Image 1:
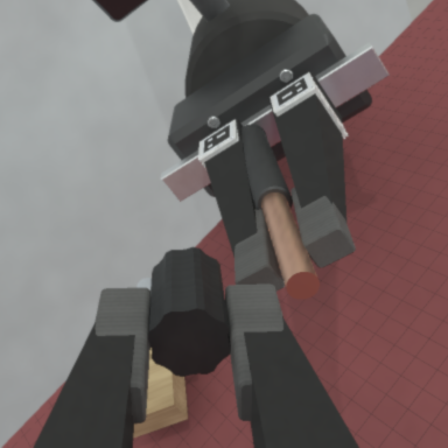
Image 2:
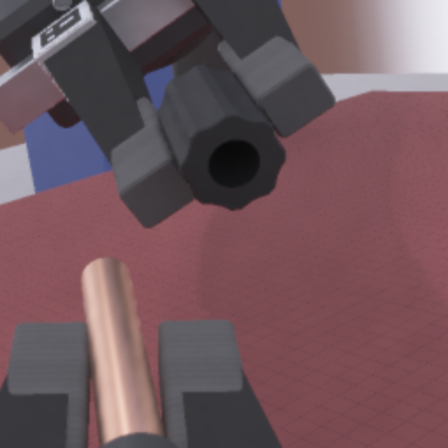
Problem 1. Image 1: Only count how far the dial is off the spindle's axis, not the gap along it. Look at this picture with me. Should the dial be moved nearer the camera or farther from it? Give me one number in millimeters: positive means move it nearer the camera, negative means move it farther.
-9 mm
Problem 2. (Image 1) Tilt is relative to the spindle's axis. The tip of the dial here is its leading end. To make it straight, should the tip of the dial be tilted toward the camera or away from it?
The tip should be tilted 2° toward the camera.
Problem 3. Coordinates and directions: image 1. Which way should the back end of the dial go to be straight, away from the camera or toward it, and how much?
Away from the camera, 2 degrees.
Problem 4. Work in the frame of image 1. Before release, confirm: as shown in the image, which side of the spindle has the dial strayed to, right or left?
Left
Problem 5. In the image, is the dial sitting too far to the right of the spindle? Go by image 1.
No
